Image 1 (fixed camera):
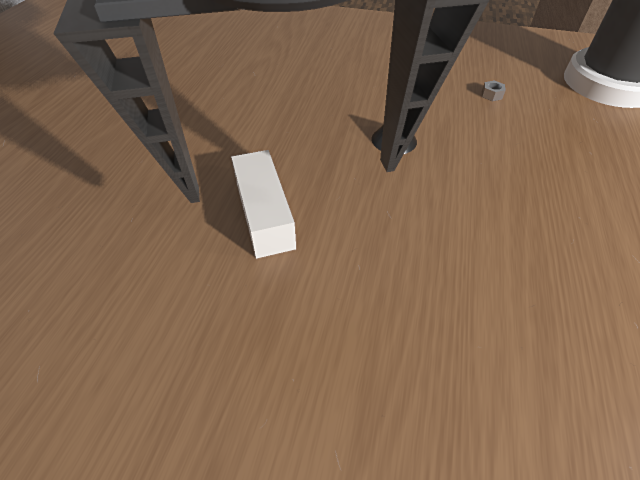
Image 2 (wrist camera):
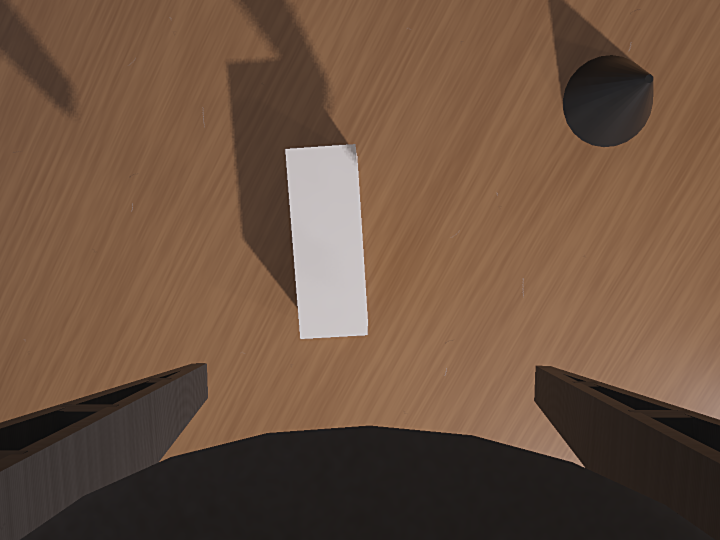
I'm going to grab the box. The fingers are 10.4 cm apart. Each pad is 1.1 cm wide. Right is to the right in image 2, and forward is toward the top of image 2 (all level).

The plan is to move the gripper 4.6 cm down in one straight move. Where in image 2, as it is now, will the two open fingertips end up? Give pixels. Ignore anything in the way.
(249, 342) and (491, 344)

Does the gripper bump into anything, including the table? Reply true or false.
false
